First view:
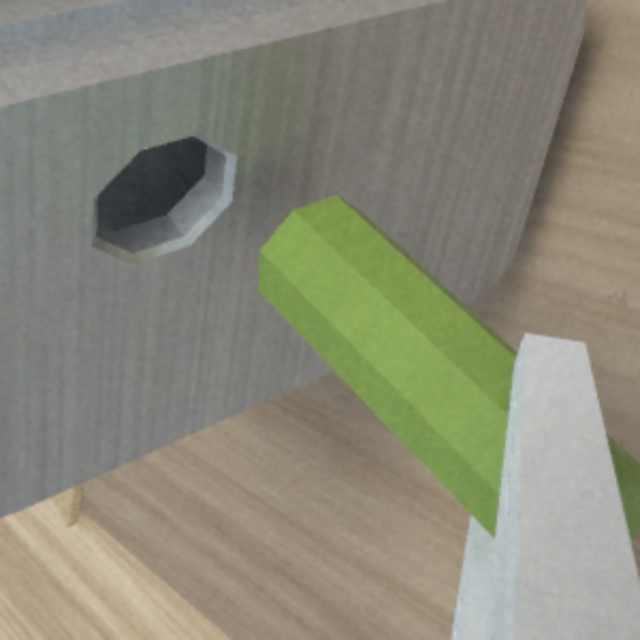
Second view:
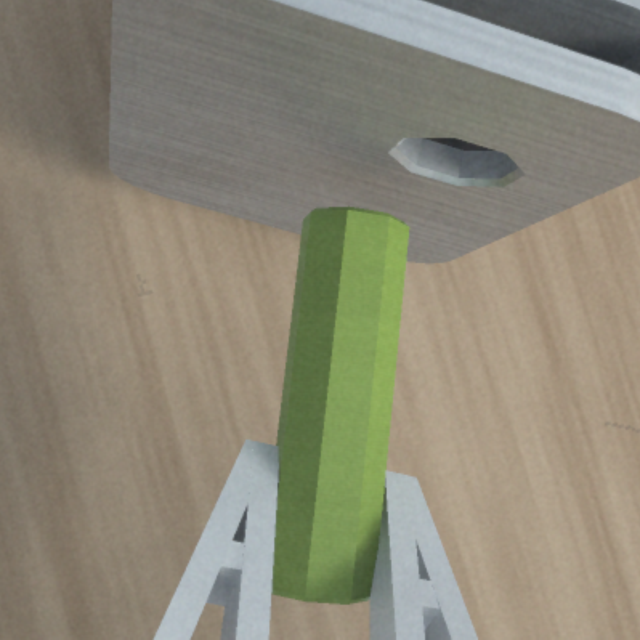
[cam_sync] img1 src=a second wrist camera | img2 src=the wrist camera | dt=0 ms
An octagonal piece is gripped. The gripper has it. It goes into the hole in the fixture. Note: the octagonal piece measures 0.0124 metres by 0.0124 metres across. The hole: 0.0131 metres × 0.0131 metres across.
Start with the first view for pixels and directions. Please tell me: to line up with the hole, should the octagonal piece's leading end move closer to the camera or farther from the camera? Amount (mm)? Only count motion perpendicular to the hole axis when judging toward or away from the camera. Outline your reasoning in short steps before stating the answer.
The first view: tip at [308, 247], hole at [166, 200]
The second view: tip at [356, 218], hole at [455, 163]
Let g be the gap along the axis, d the offset away from the first view's camera, and s the offset to the right in the first view
s ≈ 7.7 mm
In the first view it looks 12.5 mm out along the axis: 0.77 g + 0.64 d - 0.03 s = 12.5
In the second view it looks -10.7 mm across the axis (right is positive): -0.97 d + 0.24 s = -10.7
Solving: g = 5.8 mm, d = 12.9 mm
=> 12.9 mm closer

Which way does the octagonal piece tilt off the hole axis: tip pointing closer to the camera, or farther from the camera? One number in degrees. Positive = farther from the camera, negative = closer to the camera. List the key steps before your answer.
Tip at [308, 247]
30 mm back along its center line: [493, 427]
If it were straight, that would be at [485, 453]
The difference has a component of 11.9 px closer to the camera
At about 4.27 px/mm, that's 11.9 / 4.27 = 2.8 mm
Its rear end leans asin(2.8 / 30) = 5° that way, so its tip points farther from the camera
=> 5

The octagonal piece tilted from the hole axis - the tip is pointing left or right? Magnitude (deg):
4° left
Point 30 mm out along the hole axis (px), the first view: [339, 418]
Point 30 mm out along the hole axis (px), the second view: [403, 426]
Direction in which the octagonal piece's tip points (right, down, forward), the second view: [0.11, -0.98, 0.19]
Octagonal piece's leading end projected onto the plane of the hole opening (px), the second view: [366, 175]
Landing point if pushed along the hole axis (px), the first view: [279, 213]
